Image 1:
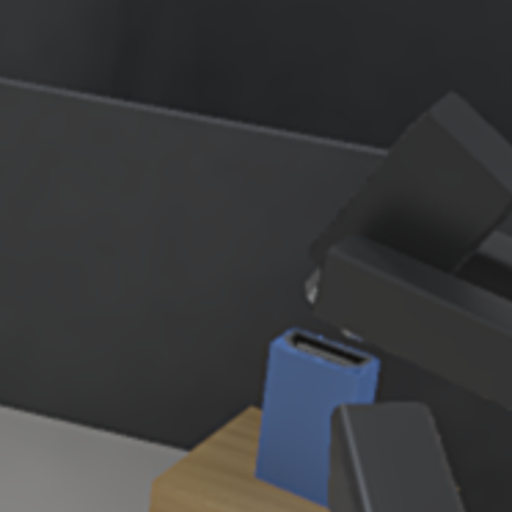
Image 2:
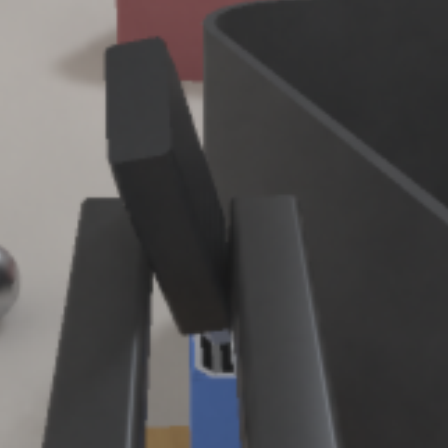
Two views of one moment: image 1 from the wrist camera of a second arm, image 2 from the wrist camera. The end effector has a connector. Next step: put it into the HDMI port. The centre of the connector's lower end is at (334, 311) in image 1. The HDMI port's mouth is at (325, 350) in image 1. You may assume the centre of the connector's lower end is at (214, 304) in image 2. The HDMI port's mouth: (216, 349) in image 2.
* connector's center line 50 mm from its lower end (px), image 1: (484, 143)
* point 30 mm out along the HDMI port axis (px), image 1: (347, 195)
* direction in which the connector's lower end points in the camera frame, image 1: [-0.36, 0.52, 0.77]
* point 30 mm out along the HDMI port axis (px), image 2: (215, 170)
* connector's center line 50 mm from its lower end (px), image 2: (136, 97)
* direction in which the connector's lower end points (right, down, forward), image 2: [0.21, 0.63, 0.75]
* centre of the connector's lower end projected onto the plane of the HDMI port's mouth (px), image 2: (214, 352)
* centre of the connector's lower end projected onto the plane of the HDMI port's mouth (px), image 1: (328, 352)

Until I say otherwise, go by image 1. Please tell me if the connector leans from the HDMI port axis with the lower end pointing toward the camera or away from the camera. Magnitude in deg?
away, 26 degrees

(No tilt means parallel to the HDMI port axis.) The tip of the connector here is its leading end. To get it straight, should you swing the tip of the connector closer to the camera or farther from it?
closer

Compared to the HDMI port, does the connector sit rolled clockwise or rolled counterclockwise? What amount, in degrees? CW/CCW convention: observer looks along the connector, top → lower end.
clockwise, 1 degree

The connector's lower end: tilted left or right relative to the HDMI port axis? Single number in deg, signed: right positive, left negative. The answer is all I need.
-22

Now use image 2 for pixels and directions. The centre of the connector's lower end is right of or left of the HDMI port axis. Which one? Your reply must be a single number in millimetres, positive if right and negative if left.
-0.3
